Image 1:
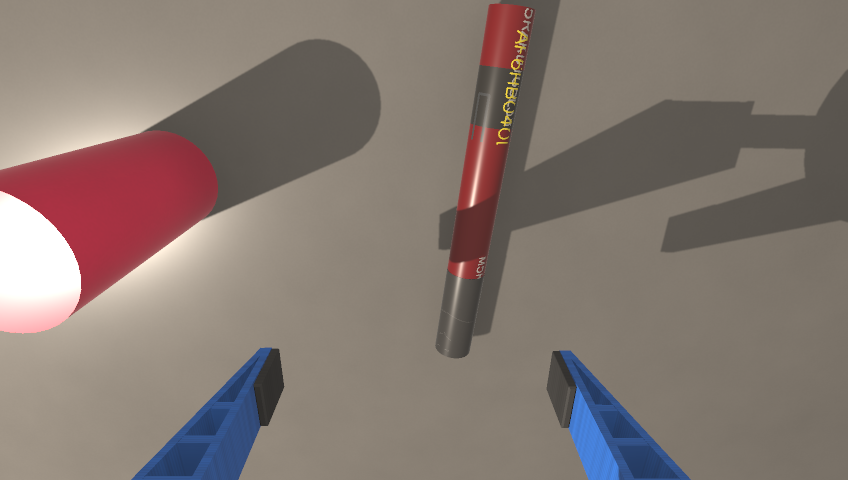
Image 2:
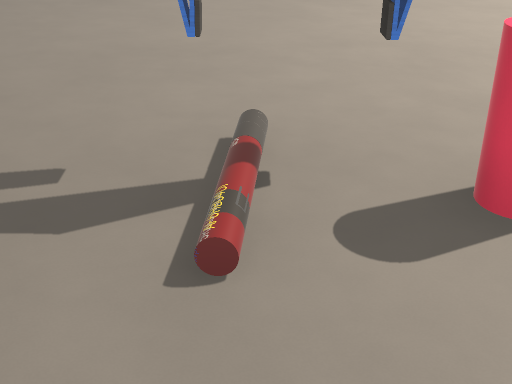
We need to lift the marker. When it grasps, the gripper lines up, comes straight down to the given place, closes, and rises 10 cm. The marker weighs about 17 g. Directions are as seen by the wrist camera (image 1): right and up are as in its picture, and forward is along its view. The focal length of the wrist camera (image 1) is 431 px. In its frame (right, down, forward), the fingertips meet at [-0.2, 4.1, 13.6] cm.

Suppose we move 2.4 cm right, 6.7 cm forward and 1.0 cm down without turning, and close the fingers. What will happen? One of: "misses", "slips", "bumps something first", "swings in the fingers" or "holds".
holds
